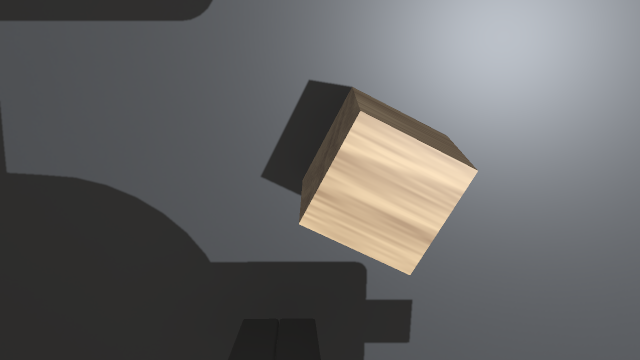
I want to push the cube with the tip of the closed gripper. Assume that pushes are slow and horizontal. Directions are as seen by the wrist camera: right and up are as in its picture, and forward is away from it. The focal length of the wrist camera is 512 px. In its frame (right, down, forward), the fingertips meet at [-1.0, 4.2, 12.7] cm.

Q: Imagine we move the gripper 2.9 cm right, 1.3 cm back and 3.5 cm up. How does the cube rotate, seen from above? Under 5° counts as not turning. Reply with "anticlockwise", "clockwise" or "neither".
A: anticlockwise

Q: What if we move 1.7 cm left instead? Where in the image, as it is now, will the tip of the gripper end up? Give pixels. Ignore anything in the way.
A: [212, 350]
